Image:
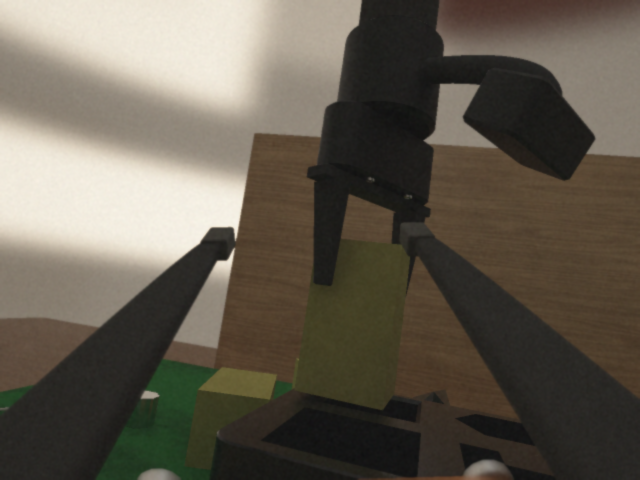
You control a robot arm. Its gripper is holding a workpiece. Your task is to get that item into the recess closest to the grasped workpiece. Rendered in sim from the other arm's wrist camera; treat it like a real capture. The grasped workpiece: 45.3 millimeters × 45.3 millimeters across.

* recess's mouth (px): (372, 401)
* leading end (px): (347, 391)
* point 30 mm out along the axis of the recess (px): (379, 344)
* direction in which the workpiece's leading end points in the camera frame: [-0.14, 0.98, -0.14]
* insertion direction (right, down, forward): [-0.14, 0.98, -0.14]
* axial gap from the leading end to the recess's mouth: 2.8 mm
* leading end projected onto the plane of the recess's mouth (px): (346, 397)

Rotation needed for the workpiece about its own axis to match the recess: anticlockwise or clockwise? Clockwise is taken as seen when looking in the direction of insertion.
anticlockwise

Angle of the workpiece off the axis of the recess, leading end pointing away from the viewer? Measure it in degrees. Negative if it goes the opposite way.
0.0

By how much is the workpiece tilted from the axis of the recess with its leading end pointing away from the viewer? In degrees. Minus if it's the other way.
0.0

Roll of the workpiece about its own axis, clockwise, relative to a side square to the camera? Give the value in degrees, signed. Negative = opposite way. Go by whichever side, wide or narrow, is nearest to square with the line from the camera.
11.8

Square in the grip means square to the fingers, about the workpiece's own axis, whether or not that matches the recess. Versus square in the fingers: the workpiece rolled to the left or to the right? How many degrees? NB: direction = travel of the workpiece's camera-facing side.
right, 30.6°
